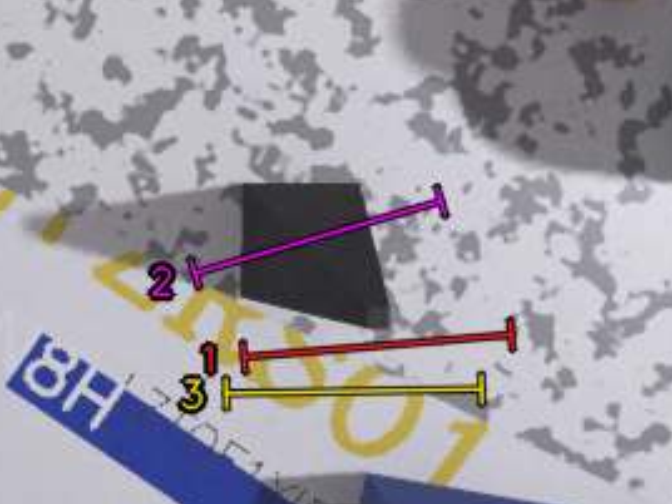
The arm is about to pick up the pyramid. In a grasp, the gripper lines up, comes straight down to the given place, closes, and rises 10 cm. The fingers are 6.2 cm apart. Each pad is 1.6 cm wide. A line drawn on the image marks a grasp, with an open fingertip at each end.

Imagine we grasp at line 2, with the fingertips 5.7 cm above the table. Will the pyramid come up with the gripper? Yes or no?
No
